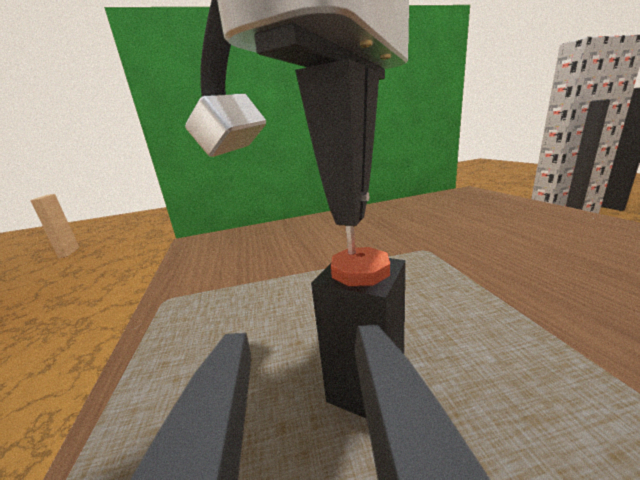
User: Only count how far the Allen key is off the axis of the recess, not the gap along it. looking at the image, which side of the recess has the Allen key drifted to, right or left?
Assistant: left
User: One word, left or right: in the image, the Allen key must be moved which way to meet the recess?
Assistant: right
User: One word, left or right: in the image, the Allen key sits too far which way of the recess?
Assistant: left
